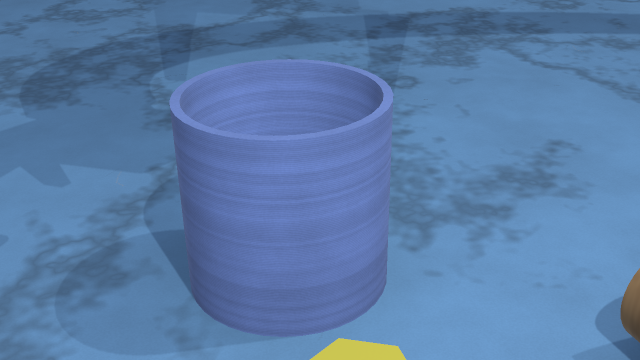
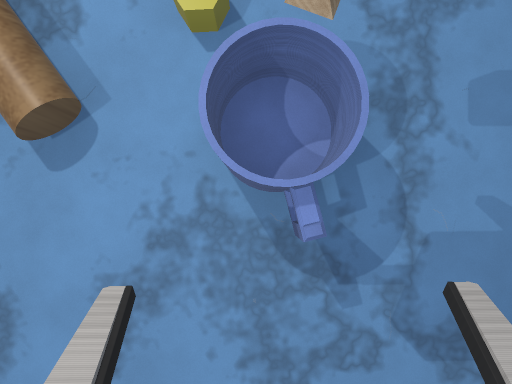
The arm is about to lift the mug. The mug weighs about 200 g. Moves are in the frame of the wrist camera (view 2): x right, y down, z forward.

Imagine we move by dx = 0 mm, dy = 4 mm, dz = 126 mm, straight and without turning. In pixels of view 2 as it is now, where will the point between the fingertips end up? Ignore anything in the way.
(272, 245)

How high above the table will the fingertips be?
7 mm

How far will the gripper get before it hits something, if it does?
All the way

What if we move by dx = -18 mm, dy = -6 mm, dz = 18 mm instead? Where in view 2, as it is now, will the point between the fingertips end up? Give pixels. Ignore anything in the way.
(235, 260)

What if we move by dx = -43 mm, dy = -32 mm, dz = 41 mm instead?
(179, 189)
